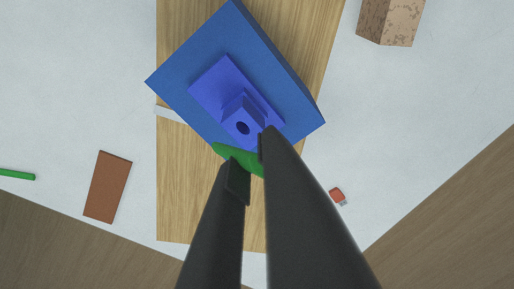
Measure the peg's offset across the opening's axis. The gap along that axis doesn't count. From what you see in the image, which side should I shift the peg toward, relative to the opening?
The right

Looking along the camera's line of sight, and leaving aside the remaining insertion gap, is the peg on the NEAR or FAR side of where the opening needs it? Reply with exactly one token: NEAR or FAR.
FAR

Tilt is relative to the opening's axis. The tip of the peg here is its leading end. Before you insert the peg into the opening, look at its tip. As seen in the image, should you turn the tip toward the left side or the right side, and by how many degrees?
The right side, 12.1 degrees

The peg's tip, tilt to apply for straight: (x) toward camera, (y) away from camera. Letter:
x
